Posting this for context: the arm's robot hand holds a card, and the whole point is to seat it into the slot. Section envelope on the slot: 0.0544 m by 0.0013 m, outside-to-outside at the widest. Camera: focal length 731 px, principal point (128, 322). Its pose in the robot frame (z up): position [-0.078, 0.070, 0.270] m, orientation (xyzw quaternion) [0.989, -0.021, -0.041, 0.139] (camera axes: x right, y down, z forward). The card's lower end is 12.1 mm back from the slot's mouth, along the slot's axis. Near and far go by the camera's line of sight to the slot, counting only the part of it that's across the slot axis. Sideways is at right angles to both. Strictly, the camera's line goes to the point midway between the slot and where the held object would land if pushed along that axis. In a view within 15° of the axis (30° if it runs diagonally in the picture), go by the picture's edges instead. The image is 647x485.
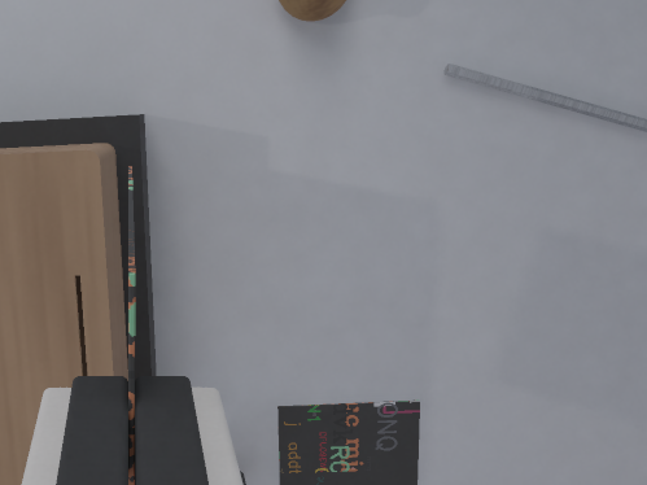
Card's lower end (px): (130, 273)
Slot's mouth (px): (84, 369)
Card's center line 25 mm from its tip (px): (130, 306)
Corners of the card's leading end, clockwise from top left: (128, 172), (132, 172), (131, 364), (128, 364)
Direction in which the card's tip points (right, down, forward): [0.00, -0.36, 0.93]
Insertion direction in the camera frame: [0.08, -0.28, 0.96]
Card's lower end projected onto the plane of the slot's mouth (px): (133, 263)
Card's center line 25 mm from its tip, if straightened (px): (122, 297)
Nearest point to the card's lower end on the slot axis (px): (78, 384)
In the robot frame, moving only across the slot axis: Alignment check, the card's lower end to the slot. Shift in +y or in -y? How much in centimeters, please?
2.99 cm -y
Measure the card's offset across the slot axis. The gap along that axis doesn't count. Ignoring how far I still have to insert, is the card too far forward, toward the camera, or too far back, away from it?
It's too far forward.
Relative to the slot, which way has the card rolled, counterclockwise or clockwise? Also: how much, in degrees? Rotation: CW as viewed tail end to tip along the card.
3° clockwise
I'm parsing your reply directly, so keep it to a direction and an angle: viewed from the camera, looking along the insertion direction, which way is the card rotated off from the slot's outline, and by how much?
clockwise 3°
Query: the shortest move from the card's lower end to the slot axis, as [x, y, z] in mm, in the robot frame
[-15.5, -29.9, 0.0]
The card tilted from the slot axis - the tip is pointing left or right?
Left
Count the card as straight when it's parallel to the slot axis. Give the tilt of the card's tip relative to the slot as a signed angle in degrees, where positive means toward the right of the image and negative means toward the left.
-6°
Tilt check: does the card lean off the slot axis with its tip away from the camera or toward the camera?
Toward
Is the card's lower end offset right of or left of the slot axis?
Right
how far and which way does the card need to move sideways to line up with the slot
2.5 mm left
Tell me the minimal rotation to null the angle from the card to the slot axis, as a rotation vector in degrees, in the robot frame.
[-5, -4, 0]
